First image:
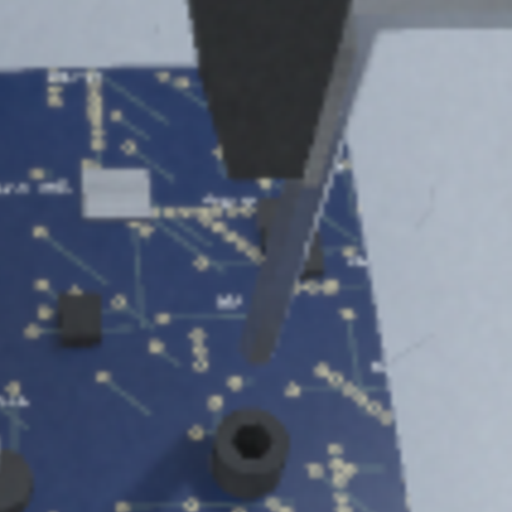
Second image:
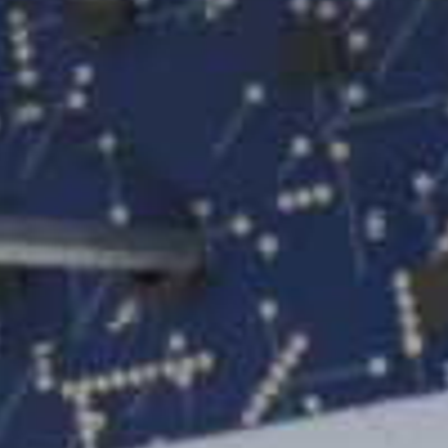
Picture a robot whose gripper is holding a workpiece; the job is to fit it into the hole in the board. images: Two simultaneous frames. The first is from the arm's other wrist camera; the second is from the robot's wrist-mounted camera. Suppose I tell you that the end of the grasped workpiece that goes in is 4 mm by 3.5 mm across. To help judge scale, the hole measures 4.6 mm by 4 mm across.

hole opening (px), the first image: [252, 440]
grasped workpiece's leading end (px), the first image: [256, 349]
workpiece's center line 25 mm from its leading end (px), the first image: [292, 232]
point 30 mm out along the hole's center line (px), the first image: [288, 282]
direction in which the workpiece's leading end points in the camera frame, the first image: [0.00, 0.44, 0.90]
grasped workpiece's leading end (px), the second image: [186, 249]
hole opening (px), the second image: [148, 264]
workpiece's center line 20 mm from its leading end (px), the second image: [75, 242]
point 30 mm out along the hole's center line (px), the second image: [10, 244]
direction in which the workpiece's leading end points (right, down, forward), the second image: [0.48, -0.01, 0.87]
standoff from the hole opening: 7.2 mm
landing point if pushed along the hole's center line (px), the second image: [214, 254]
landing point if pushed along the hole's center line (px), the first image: [249, 384]
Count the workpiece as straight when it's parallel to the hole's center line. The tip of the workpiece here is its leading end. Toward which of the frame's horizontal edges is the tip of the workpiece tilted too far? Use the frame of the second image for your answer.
Toward the top edge
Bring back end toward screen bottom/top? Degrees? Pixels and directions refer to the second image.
Toward screen top, 3°
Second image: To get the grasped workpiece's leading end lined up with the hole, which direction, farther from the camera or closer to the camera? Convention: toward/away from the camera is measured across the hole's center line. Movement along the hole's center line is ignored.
farther
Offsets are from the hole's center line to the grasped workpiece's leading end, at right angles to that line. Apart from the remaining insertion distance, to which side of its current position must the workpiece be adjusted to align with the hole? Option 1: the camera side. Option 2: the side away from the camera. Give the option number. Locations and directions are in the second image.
2
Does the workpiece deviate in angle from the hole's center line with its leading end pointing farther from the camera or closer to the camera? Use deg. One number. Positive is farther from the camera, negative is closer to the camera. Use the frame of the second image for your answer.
-6
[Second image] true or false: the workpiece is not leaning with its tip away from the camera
true
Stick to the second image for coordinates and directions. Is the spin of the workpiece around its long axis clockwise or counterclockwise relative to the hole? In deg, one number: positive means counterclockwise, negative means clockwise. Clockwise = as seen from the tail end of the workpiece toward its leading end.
-1
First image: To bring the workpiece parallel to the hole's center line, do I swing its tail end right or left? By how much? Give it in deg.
2° left
